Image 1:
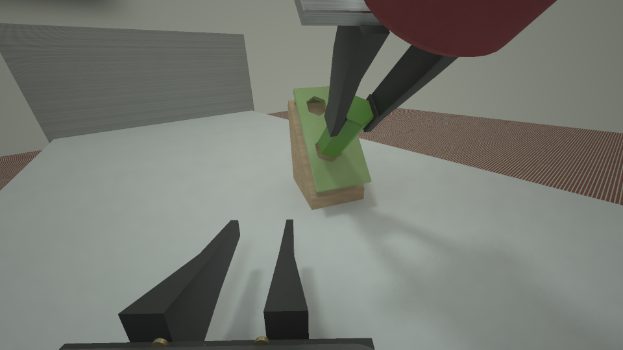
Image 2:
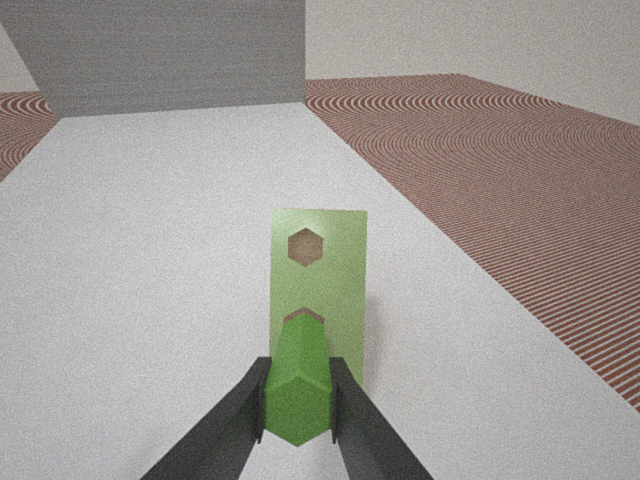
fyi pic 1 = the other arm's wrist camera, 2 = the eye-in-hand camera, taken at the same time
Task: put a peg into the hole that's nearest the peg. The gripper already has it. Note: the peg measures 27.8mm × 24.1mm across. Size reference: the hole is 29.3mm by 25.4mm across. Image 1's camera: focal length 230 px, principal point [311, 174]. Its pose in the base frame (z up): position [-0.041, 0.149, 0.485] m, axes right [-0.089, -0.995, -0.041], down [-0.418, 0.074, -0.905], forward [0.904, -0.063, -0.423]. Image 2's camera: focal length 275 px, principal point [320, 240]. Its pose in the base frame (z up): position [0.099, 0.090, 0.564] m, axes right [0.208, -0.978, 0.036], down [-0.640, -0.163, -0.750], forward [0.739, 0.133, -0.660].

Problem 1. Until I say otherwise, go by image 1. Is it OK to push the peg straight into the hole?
Yes. It's lined up and straight, so push it straight in.
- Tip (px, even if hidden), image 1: [330, 146]
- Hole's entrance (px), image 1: [328, 149]
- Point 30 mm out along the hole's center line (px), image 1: [337, 137]
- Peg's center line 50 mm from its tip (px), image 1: [348, 122]
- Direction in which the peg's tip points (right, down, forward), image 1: [-0.21, 0.27, 0.94]
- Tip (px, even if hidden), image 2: [303, 335]
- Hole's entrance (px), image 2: [303, 330]
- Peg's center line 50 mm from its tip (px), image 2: [300, 380]
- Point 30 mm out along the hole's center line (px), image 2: [302, 351]
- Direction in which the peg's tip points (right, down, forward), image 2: [-0.03, -0.03, 1.00]
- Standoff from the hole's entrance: 8 mm
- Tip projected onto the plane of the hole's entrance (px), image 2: [303, 330]
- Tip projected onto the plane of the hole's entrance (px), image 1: [328, 149]
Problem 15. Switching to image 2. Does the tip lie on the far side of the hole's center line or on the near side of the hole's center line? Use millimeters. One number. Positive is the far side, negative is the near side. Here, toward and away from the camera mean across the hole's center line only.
0
